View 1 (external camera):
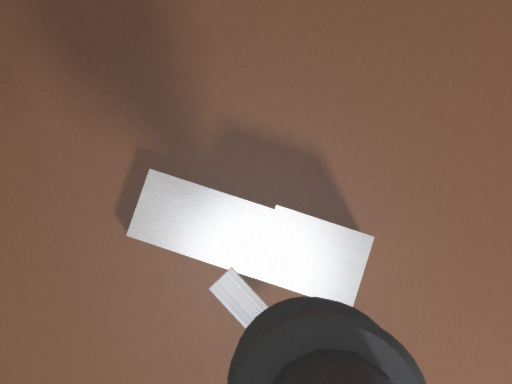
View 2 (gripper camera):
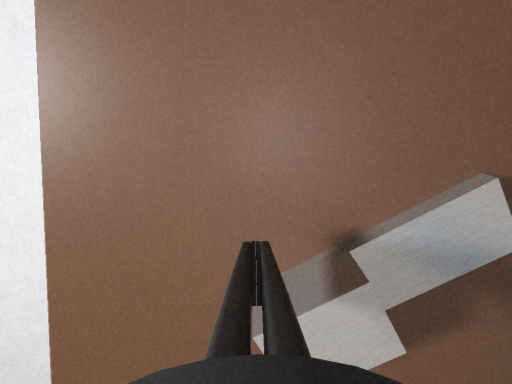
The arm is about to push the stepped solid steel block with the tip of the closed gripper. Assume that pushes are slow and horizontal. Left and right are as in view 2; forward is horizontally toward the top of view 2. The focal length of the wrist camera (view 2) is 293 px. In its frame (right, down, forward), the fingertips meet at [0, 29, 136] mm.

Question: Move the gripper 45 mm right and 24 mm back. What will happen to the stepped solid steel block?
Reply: It slides along with almost no turn.

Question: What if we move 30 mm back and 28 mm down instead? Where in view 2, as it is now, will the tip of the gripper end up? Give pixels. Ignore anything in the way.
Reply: [255, 278]
